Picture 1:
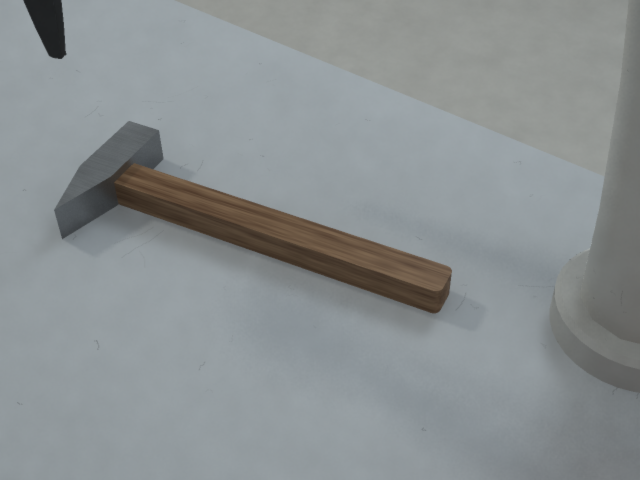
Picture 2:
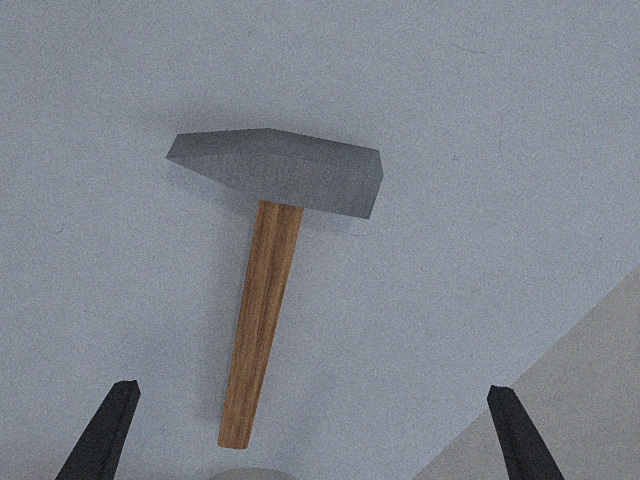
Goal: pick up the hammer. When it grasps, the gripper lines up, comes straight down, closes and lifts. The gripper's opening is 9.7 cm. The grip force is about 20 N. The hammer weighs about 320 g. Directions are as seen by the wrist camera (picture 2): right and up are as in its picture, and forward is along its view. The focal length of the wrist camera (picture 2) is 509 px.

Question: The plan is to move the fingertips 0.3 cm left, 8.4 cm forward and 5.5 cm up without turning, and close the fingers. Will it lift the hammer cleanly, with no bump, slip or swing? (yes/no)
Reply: no
